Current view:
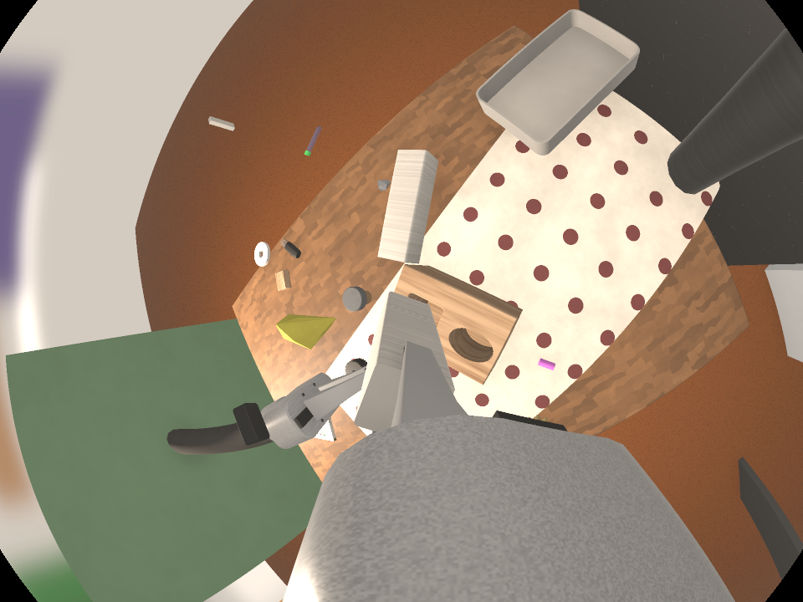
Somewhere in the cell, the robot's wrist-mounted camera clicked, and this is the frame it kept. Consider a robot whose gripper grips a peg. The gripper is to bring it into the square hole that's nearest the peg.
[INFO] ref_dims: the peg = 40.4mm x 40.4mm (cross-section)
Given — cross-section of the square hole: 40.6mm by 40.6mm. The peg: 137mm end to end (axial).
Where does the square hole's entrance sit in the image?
(419, 318)
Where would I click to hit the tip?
(402, 317)
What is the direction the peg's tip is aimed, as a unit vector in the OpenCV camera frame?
[0.00, -0.27, 0.96]
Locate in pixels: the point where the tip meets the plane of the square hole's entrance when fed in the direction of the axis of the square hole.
(418, 313)
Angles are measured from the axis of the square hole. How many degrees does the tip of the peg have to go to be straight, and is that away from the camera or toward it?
23°, toward the camera
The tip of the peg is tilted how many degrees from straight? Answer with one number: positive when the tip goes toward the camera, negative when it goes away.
-23°
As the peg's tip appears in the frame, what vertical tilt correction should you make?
Tip tilted down
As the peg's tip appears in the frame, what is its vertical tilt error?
Tip tilted up
